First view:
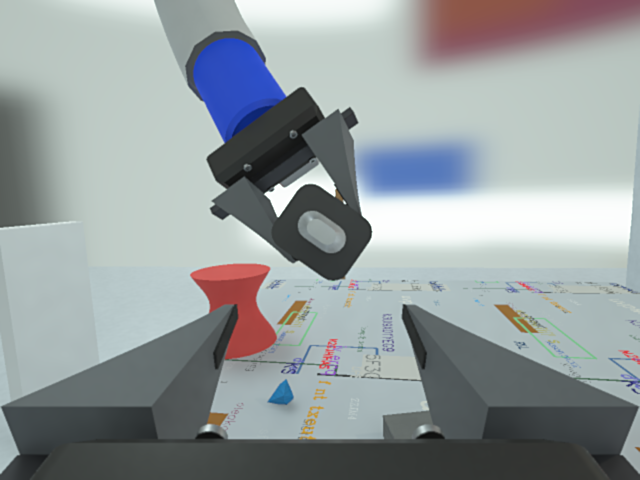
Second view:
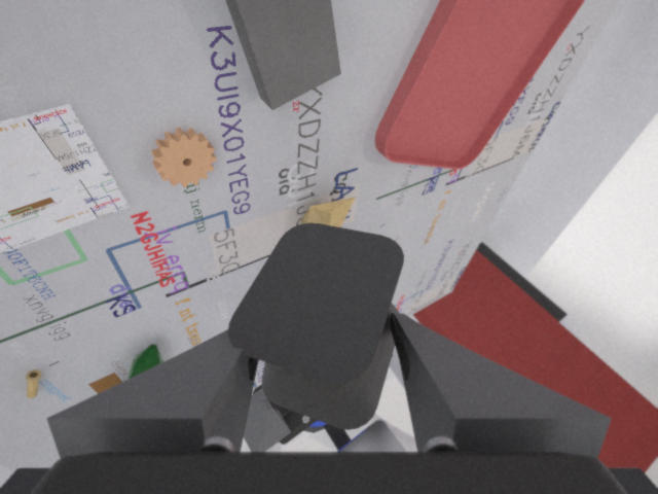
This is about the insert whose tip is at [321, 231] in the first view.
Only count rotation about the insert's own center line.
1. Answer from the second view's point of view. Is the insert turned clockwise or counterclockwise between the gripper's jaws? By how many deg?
Clockwise, 21.1 degrees
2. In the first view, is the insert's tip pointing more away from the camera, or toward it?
Toward
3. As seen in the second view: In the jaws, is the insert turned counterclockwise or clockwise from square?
Clockwise
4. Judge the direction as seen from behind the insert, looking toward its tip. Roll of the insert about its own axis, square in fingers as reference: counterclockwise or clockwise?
Clockwise
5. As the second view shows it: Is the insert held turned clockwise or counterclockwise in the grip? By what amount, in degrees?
Clockwise, 21.1 degrees
